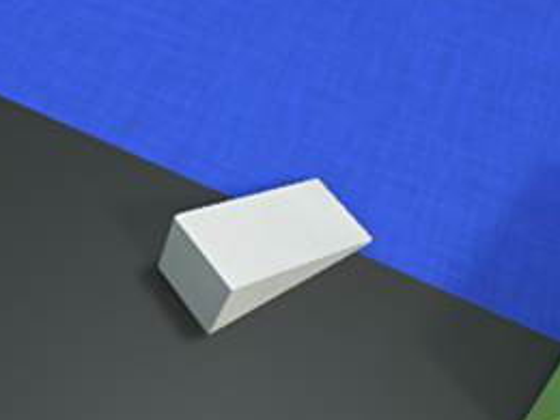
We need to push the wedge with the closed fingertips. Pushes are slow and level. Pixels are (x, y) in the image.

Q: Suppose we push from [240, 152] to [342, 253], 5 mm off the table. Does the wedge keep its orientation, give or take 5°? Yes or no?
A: No
